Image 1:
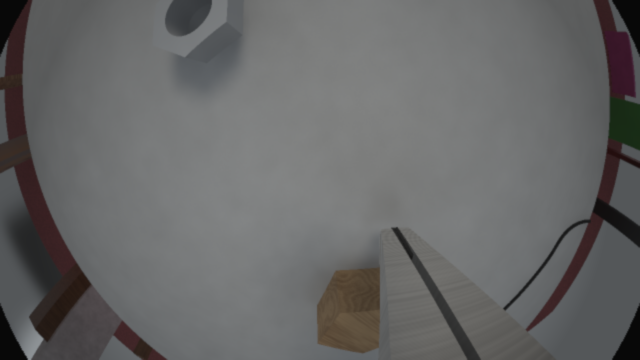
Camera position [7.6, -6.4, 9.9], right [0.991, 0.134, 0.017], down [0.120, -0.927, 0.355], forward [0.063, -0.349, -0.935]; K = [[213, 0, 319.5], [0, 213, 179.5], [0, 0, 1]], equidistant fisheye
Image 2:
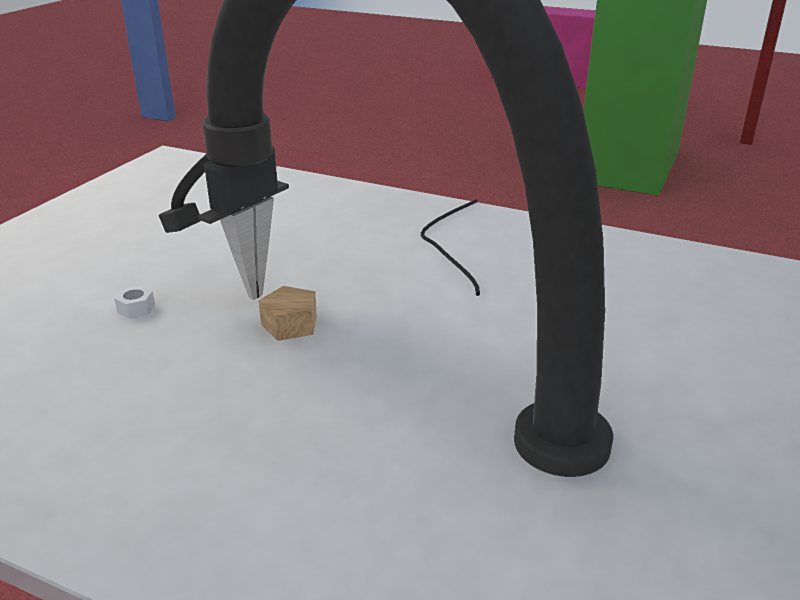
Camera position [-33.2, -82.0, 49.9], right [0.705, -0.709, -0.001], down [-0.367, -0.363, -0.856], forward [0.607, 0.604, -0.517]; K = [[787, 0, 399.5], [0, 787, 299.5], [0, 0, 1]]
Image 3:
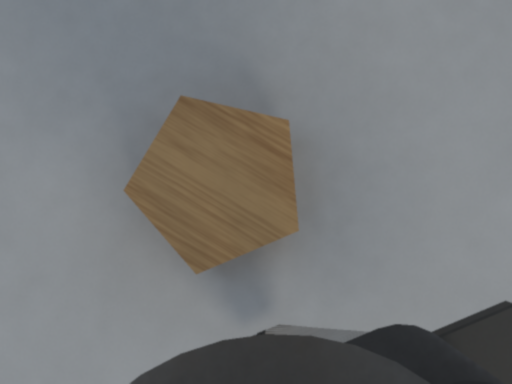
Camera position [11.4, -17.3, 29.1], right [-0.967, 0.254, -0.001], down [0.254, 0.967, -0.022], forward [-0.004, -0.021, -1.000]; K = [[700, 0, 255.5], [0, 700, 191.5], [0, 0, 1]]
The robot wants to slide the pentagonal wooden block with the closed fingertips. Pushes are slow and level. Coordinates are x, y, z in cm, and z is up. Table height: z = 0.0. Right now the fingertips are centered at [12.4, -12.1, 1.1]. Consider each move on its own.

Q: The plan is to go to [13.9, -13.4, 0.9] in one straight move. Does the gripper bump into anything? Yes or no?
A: No

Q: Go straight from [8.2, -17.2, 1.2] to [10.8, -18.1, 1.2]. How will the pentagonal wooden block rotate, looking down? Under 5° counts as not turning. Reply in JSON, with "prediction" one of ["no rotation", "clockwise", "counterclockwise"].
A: {"prediction": "no rotation"}

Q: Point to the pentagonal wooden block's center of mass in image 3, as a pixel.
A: [220, 183]

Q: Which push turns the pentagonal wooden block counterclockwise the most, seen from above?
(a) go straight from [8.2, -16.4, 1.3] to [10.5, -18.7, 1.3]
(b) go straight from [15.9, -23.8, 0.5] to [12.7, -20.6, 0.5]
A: (a)

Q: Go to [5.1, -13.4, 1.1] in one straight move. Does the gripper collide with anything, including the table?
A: No

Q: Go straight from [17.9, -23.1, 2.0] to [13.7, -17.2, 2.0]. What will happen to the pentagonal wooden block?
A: It slides, and turns counterclockwise by about 35° (seen from above).

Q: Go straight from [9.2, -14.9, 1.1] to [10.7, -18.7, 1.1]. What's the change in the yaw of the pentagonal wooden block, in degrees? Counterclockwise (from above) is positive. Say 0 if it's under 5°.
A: 17

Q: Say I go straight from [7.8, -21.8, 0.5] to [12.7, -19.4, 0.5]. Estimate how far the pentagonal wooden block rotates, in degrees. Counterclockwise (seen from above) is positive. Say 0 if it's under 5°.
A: 25

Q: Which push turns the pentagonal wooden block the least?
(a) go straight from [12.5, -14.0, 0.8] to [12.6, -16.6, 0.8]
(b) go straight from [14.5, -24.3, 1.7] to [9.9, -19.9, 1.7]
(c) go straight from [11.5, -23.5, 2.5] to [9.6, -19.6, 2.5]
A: (a)

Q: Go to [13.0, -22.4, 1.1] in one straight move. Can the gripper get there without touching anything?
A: No.

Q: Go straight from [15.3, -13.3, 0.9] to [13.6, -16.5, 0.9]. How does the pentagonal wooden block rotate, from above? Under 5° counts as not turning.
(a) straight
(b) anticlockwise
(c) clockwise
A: a

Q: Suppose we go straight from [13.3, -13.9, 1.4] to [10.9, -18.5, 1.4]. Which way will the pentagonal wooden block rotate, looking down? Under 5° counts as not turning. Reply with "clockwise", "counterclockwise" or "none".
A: counterclockwise

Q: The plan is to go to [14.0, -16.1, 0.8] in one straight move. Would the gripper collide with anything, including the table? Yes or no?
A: Yes
